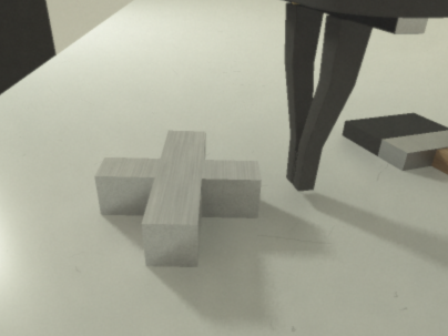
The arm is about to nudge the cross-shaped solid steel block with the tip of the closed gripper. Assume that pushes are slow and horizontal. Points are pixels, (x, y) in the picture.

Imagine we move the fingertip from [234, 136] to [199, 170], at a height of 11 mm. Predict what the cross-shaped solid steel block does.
It slides, and turns counterclockwise by about 10° (seen from above).
